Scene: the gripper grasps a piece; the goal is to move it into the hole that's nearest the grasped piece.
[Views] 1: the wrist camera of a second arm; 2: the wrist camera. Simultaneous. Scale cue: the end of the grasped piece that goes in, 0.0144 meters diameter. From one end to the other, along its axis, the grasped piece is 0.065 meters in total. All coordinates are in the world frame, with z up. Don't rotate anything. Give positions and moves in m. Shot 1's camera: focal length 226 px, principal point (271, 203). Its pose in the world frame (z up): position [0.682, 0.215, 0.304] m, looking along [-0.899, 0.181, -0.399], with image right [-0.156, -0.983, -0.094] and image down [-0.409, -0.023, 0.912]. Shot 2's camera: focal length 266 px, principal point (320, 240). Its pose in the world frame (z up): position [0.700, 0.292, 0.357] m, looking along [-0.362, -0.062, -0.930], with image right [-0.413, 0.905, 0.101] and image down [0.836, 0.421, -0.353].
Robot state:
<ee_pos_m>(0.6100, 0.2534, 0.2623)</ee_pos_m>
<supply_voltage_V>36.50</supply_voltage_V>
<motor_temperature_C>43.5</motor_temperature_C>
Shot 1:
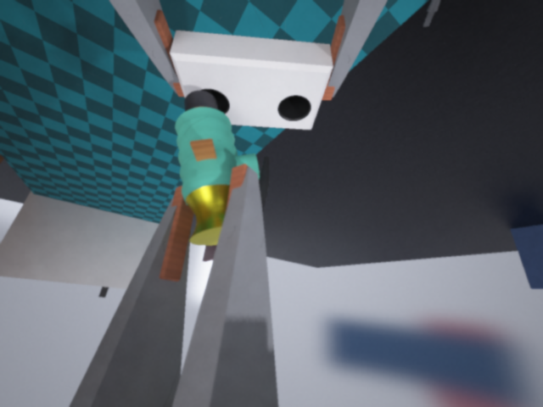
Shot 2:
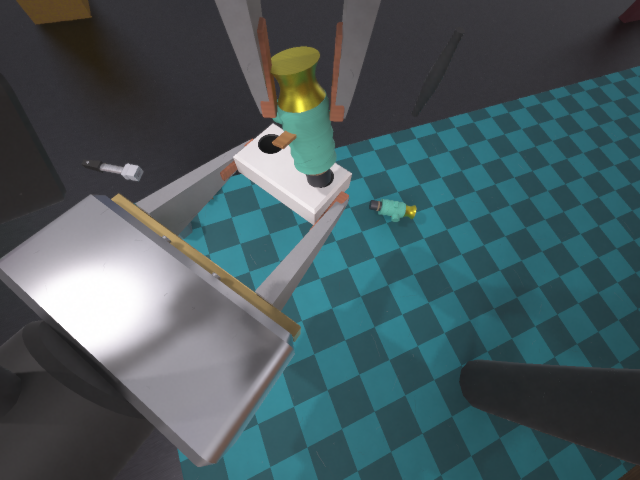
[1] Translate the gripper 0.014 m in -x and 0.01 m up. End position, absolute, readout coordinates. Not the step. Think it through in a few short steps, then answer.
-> Now at (0.6100, 0.2534, 0.2623)
Move by (-0.0140, 0.0000, 0.0100)
x: 0.6100 - 0.0140 = 0.5960
y: 0.2534 + 0.0000 = 0.2534
z: 0.2623 + 0.0100 = 0.2723
Final answer: (0.5960, 0.2534, 0.2723)
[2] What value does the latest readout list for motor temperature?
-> 43.5 C
